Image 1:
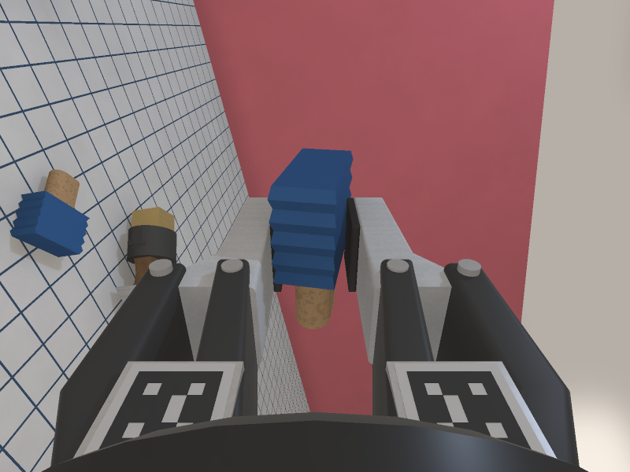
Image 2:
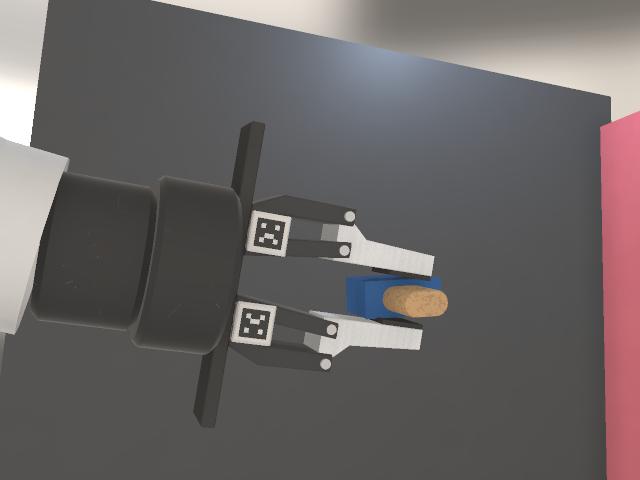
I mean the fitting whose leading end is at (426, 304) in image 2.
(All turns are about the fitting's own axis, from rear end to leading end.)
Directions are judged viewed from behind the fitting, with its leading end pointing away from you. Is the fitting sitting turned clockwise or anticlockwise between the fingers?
Clockwise

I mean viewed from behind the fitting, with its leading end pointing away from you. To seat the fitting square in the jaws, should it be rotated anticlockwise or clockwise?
Anticlockwise
